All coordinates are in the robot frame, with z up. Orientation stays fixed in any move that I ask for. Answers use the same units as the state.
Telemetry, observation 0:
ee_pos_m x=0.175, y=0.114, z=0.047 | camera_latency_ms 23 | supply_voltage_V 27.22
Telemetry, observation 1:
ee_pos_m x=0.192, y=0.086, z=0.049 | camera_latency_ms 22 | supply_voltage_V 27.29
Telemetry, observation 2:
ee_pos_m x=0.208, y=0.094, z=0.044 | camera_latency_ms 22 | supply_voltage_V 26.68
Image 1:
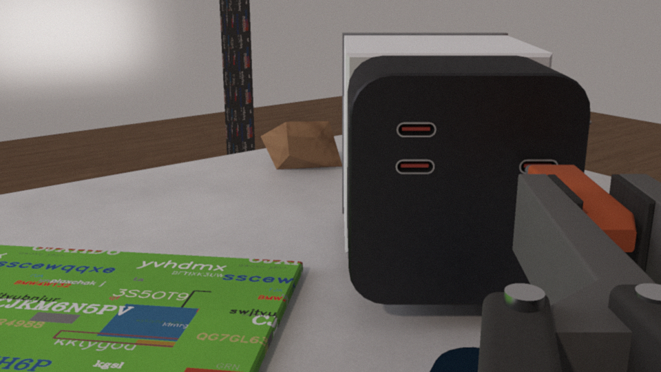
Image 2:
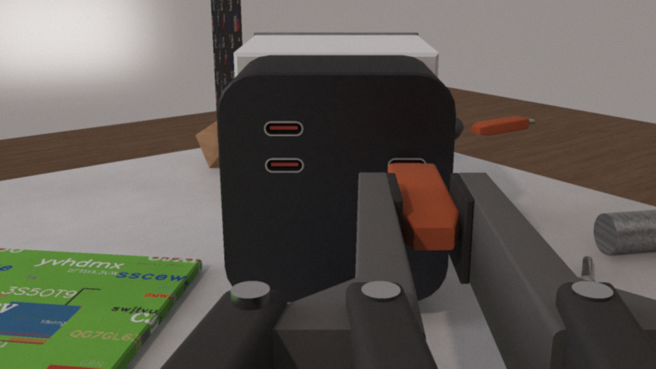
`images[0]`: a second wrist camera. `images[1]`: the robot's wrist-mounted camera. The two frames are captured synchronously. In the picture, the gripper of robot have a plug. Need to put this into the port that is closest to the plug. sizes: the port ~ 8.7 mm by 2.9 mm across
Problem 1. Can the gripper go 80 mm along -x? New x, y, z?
x=0.128, y=0.094, z=0.044
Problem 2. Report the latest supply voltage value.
26.68 V
